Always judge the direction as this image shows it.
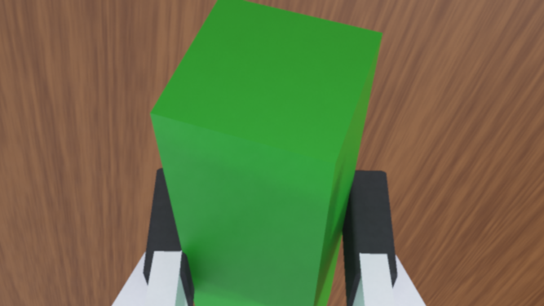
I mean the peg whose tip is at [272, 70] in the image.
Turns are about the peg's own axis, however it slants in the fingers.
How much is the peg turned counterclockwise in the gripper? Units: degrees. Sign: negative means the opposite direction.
-18
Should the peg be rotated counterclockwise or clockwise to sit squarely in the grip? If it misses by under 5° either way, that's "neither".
Counterclockwise
